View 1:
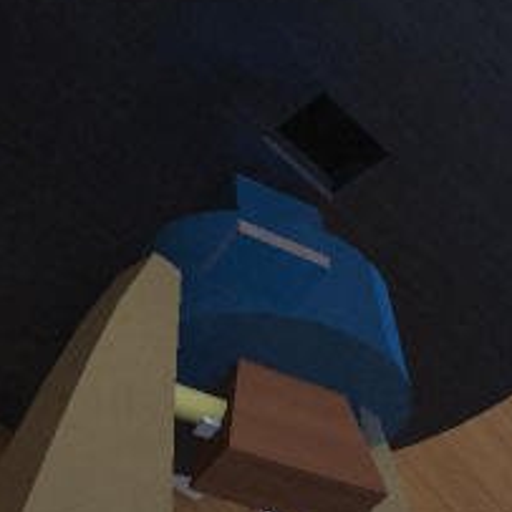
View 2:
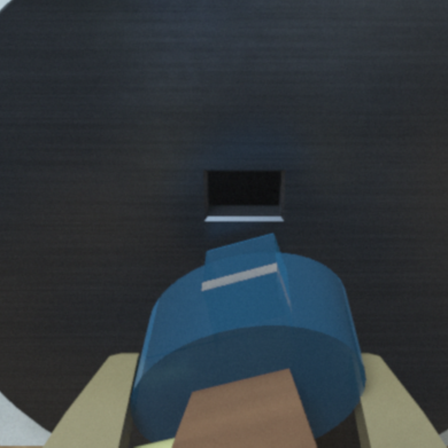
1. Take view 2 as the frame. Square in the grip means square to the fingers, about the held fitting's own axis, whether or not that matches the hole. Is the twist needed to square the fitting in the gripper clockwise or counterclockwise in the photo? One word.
clockwise
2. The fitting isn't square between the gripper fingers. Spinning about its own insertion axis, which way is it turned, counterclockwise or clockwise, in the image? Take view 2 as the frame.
counterclockwise
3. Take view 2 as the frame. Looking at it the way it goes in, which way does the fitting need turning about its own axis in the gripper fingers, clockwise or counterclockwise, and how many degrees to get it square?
18° clockwise
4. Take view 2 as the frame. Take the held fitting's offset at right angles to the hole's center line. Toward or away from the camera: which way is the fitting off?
Away from the camera
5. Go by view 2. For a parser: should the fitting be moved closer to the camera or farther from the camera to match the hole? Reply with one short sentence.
It should be moved closer to the camera.
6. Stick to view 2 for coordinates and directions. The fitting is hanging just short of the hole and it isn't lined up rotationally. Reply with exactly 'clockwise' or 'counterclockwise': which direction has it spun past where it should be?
counterclockwise
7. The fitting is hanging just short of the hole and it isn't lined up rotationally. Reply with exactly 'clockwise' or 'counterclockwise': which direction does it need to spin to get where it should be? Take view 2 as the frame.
clockwise
